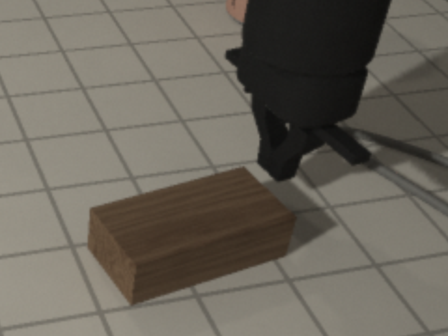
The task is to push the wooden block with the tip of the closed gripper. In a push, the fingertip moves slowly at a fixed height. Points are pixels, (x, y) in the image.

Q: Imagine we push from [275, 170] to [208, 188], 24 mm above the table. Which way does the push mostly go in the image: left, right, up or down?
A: left

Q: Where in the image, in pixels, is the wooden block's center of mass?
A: [190, 232]

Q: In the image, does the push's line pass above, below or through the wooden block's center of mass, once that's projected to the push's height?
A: Above it

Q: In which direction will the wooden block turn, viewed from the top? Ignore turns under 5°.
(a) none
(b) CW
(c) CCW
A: c
